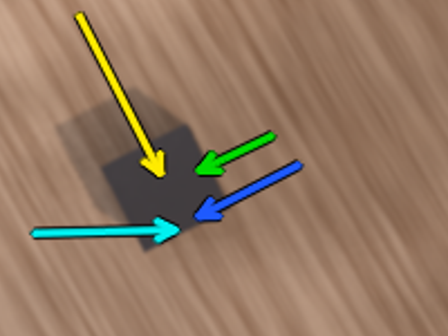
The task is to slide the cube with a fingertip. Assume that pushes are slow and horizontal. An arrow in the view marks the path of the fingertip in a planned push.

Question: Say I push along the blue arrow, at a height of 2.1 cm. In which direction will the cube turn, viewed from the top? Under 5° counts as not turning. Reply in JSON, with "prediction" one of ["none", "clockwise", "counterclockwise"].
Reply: {"prediction": "clockwise"}
